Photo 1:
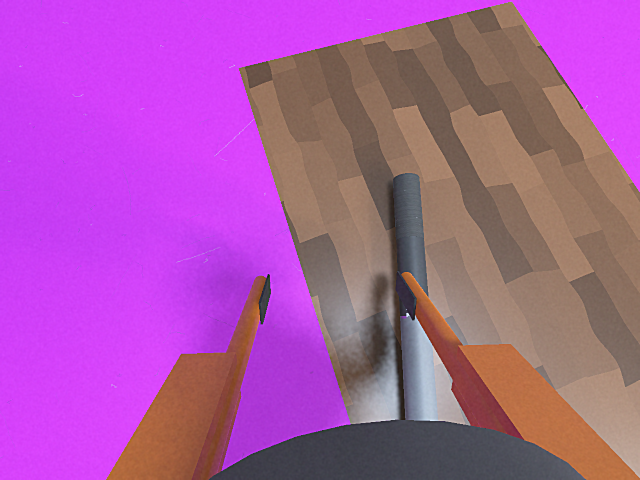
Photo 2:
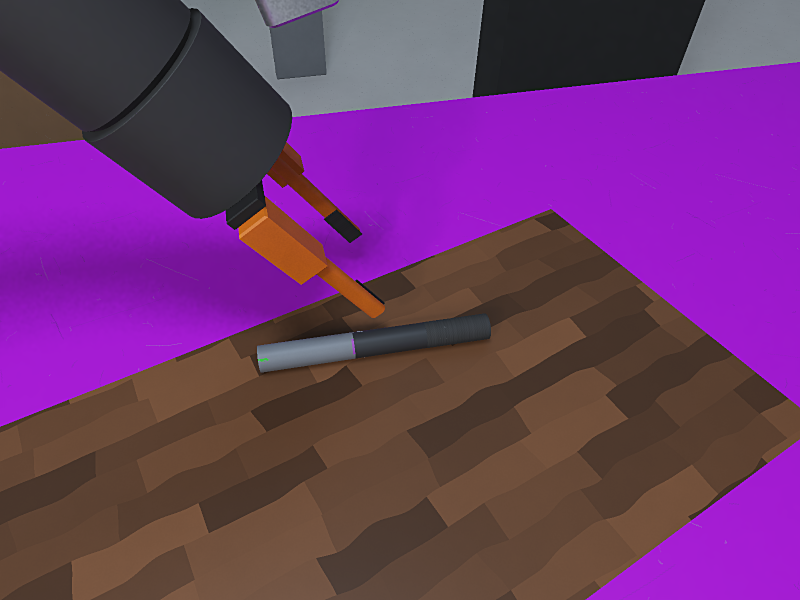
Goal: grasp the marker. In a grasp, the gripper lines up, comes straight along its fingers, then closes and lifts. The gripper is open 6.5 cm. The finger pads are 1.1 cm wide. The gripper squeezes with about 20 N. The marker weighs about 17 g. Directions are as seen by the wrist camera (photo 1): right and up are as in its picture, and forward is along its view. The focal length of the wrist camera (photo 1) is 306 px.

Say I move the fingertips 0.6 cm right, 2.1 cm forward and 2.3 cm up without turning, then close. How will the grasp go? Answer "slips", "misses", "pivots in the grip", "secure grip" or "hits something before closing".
hits something before closing
